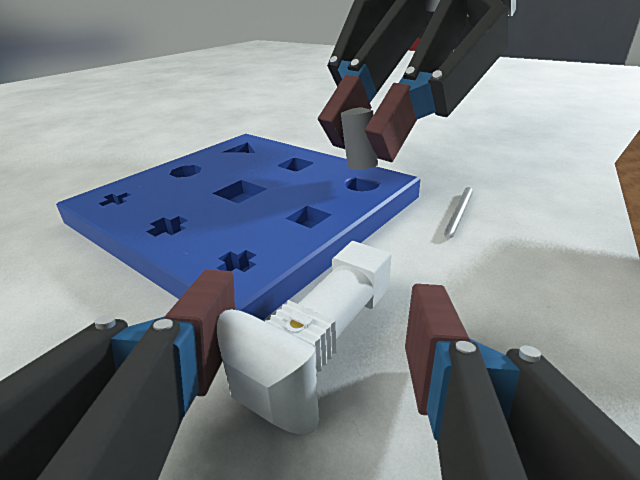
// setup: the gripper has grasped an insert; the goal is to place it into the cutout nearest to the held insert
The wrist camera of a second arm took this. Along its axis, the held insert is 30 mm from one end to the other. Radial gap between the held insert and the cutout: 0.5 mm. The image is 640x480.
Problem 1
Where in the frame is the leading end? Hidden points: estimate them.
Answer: (363, 164)
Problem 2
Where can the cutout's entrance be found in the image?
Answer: (362, 183)
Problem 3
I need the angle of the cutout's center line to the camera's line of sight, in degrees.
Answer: 65
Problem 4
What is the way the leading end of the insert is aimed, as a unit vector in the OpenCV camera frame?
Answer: [0.15, 0.88, 0.45]
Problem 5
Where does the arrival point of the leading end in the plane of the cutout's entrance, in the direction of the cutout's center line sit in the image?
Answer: (363, 182)
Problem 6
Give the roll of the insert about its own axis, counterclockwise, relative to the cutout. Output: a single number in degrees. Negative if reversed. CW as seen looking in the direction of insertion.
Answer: -32
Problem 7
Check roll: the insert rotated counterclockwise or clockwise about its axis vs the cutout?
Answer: clockwise
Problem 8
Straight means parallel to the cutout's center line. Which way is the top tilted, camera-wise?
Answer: Away from the camera.
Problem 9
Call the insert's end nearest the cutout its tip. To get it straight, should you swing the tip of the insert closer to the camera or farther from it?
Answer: farther
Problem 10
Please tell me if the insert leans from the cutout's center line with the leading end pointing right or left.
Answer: right
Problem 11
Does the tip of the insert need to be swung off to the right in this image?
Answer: No.
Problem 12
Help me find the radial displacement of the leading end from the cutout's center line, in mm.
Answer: 2
